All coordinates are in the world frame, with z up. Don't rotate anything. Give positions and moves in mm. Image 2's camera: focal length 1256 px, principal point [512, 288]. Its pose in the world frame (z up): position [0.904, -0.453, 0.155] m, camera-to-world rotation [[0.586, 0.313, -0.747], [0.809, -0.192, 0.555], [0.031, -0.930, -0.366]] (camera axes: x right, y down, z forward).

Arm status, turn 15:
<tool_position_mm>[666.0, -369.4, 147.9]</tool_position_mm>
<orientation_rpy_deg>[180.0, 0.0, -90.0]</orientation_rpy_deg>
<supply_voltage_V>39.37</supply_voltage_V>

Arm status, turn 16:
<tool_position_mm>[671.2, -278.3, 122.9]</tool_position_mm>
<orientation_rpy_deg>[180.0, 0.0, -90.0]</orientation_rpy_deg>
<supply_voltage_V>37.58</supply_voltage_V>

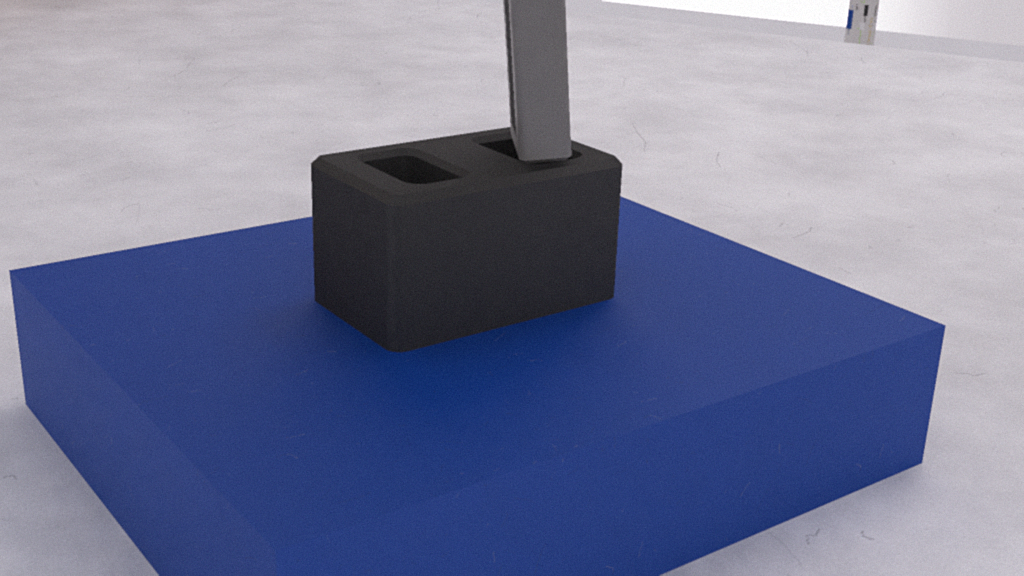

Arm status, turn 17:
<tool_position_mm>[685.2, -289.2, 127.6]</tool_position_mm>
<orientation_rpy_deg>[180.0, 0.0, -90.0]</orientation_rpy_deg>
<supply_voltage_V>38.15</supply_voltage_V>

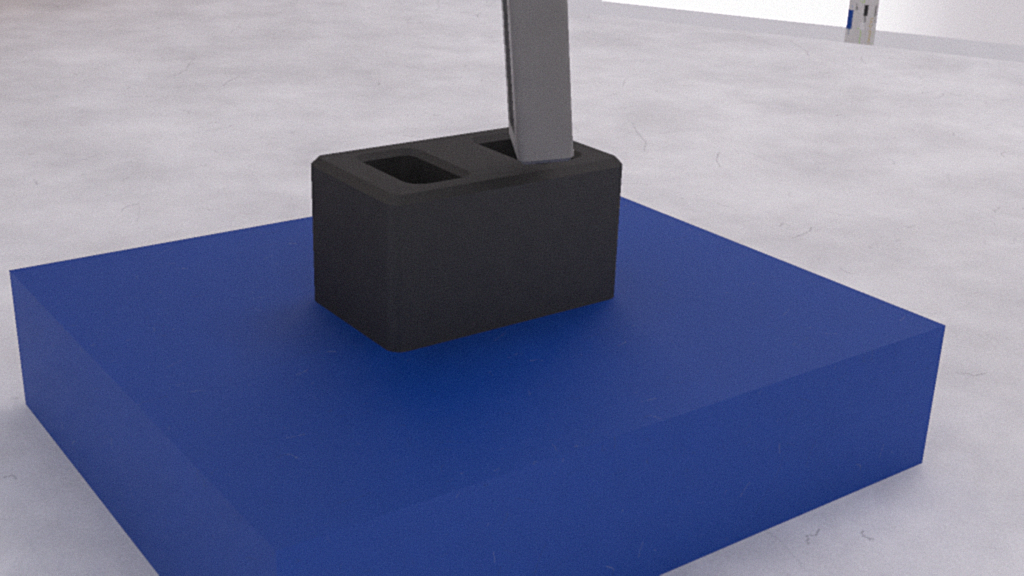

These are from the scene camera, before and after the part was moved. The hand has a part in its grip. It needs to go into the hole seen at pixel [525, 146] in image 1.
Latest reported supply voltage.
38.15 V

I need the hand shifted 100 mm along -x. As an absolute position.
[585.2, -289.2, 127.6]
